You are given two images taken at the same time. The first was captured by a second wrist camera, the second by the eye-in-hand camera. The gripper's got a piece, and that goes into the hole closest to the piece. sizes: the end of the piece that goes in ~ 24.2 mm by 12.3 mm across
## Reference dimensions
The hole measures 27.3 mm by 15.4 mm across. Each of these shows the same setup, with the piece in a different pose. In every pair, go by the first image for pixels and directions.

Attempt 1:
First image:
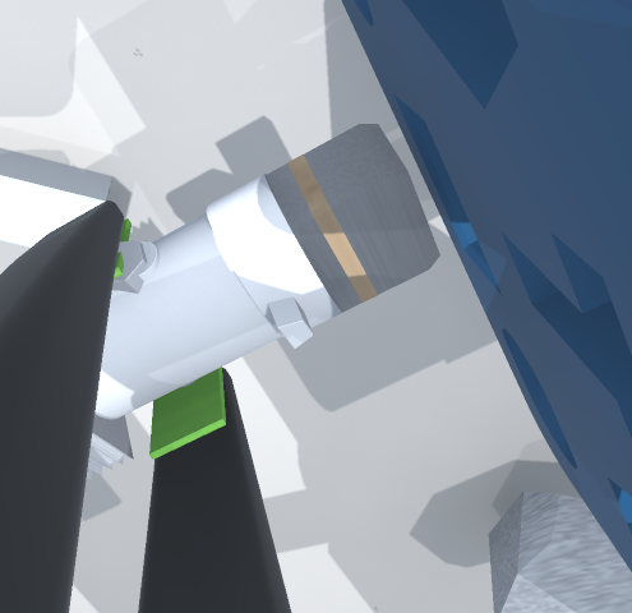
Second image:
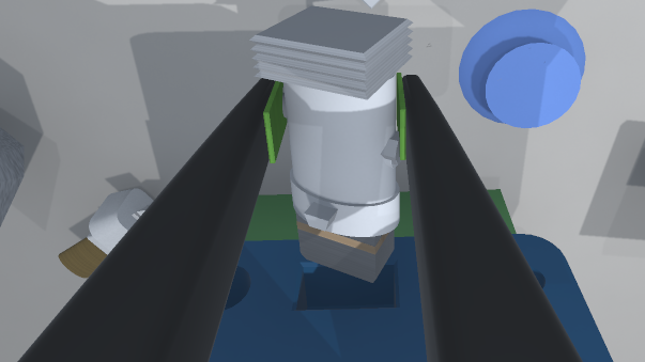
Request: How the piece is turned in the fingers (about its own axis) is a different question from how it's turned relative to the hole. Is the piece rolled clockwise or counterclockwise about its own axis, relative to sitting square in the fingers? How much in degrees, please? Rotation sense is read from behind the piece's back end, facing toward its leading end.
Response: clockwise, 26°
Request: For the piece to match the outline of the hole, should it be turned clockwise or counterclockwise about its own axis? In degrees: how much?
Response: counterclockwise, 26°
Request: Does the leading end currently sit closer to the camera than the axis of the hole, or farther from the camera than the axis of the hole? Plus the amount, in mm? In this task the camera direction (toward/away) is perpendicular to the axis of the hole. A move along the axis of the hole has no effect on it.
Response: farther, 5 mm
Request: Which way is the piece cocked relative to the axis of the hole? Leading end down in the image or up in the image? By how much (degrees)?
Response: 0°
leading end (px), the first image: (410,192)
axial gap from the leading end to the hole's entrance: 4 mm

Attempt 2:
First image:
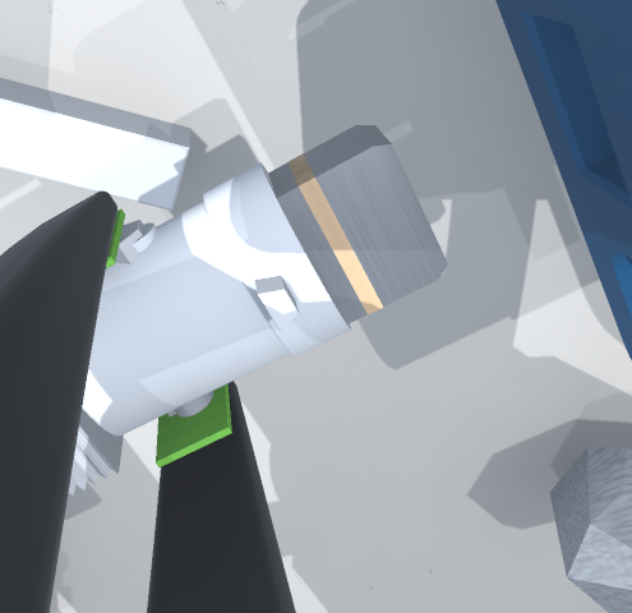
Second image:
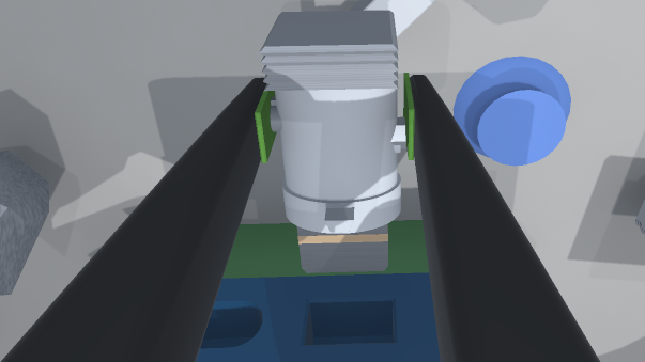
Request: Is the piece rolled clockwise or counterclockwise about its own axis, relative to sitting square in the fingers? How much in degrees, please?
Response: 0°
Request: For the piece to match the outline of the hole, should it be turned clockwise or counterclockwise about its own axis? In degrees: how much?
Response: 0°
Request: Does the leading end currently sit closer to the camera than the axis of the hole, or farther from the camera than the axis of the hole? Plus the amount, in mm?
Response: 0 mm
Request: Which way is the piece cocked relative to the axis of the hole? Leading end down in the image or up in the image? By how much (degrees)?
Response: 0°
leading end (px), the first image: (411,194)
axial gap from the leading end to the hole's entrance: 26 mm

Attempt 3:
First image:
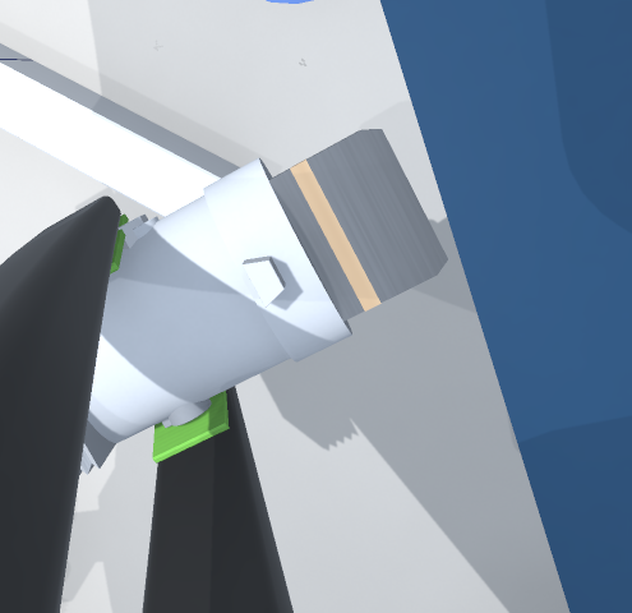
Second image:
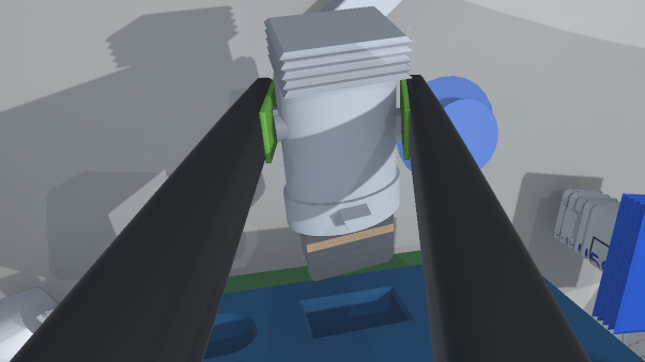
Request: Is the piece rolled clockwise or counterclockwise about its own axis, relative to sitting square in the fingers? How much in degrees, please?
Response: counterclockwise, 18°
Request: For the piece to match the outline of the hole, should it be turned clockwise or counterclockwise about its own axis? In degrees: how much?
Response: counterclockwise, 1°
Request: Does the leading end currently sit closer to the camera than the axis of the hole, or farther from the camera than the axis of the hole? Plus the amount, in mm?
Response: farther, 7 mm
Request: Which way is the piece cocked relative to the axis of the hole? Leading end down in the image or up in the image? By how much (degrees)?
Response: up, 10°
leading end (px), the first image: (410,192)
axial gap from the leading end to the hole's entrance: 13 mm

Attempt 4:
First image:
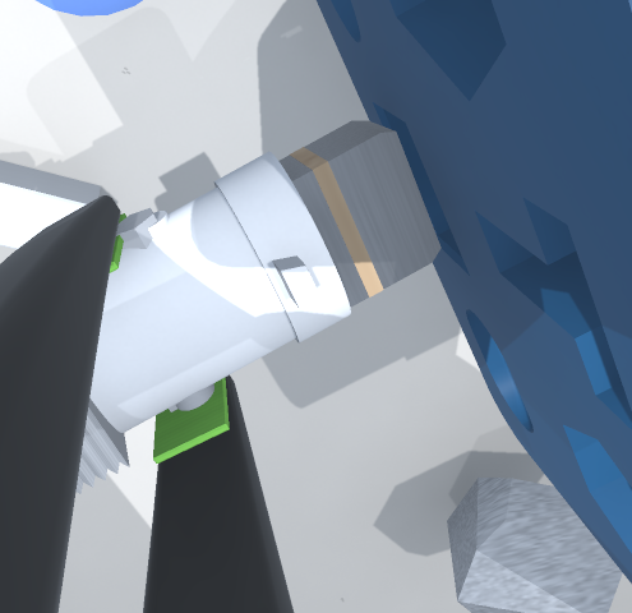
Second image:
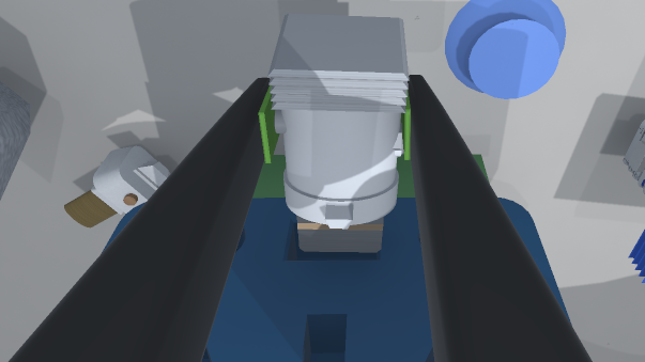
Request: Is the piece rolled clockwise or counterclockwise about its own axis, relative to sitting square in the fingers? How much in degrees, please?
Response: 0°
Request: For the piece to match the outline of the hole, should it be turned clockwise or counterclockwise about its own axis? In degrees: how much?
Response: 0°
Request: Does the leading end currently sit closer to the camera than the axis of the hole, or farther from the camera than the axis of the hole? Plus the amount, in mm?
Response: closer, 2 mm
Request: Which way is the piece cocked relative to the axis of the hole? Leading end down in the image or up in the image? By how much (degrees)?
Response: up, 1°
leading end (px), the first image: (404,184)
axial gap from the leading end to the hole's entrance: 2 mm

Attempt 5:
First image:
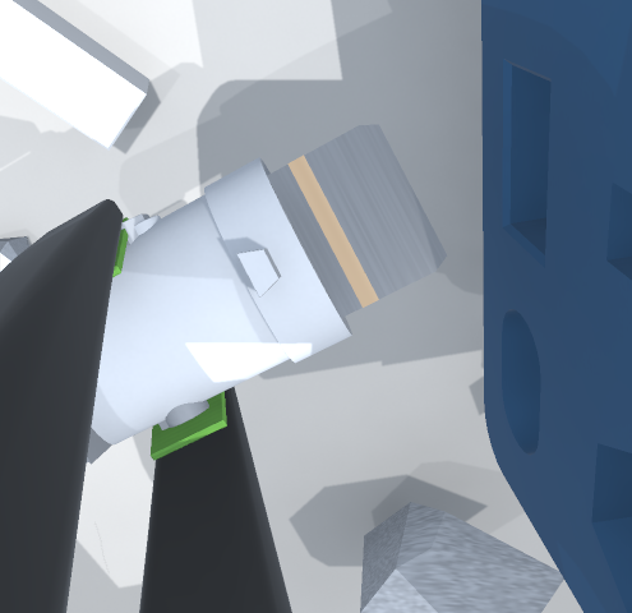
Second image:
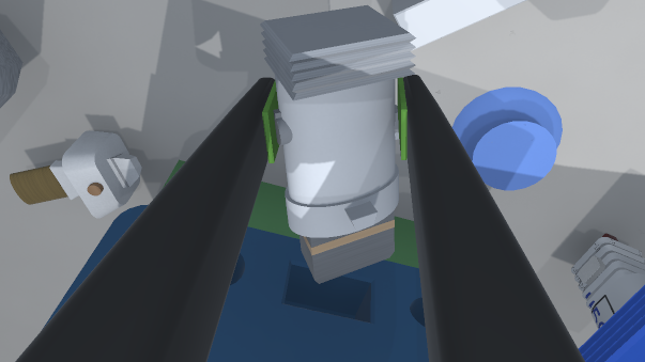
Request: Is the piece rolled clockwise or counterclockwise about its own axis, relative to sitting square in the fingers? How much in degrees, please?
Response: counterclockwise, 24°
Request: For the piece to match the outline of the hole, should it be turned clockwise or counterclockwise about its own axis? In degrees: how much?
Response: clockwise, 24°
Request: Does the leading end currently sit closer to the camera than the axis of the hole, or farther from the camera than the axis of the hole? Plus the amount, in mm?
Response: closer, 3 mm
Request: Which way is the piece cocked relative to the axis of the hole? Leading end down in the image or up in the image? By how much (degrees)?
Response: up, 19°
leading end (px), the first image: (410,191)
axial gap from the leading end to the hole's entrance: 19 mm

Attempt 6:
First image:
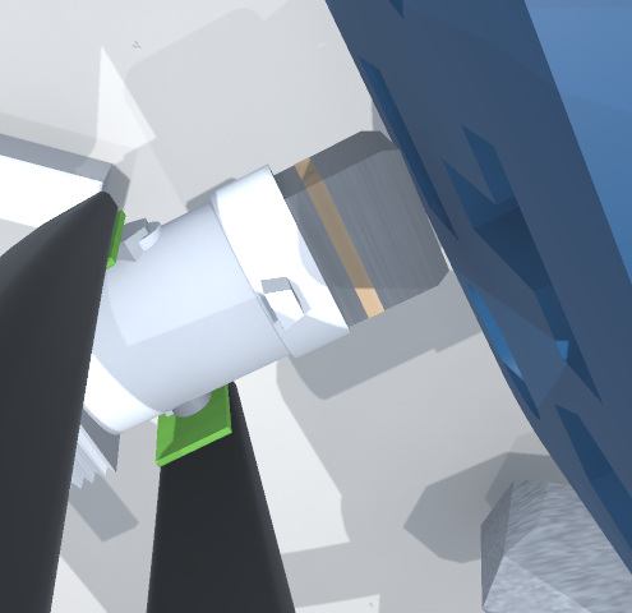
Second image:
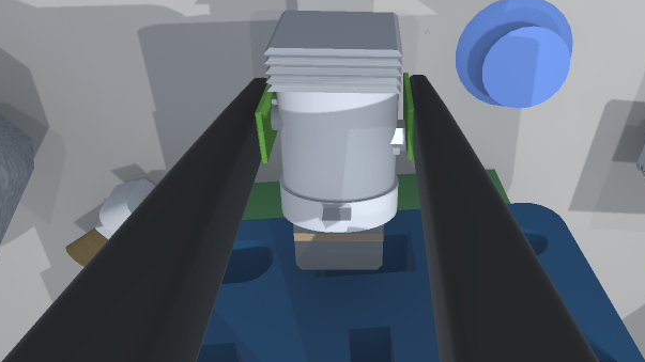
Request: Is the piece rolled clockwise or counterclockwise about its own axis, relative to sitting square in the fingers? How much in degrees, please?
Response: 0°
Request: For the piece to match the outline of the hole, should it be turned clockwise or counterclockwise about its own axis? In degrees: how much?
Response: counterclockwise, 3°
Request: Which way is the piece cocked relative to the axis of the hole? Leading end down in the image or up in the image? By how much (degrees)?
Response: down, 1°
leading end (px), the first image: (414,200)
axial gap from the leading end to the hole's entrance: 3 mm
